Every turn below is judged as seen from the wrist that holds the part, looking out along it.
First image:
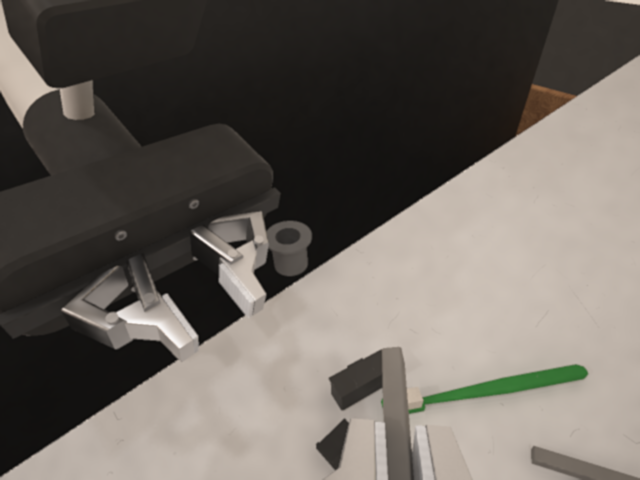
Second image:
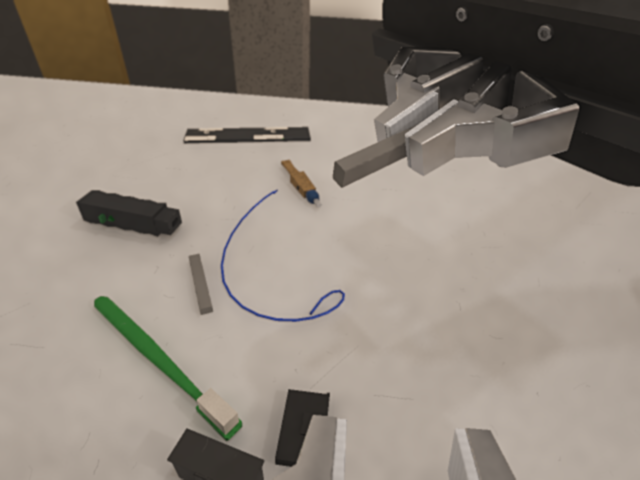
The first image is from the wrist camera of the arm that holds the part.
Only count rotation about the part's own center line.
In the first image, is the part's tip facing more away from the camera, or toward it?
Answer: away

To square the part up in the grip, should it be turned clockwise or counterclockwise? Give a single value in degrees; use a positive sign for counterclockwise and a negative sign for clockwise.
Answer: -14

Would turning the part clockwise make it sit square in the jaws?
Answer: yes
